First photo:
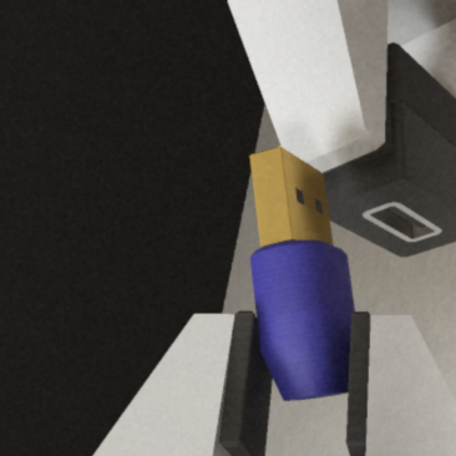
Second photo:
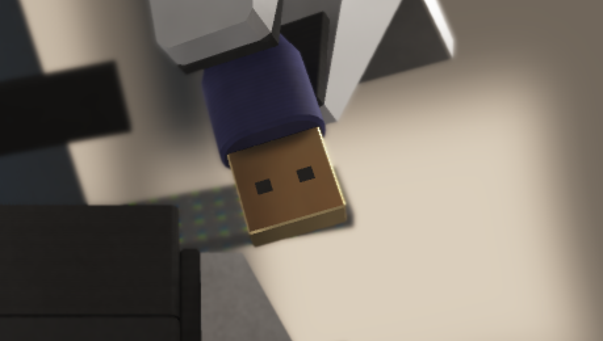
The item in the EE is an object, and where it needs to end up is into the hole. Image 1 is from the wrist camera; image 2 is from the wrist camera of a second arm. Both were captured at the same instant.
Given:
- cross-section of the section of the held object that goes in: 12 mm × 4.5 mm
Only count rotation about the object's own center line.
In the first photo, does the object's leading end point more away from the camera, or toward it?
away
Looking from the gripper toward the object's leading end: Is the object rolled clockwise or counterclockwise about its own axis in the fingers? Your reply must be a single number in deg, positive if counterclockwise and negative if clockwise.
+19
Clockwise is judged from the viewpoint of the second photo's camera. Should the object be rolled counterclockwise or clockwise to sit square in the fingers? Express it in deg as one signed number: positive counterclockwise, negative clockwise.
+19
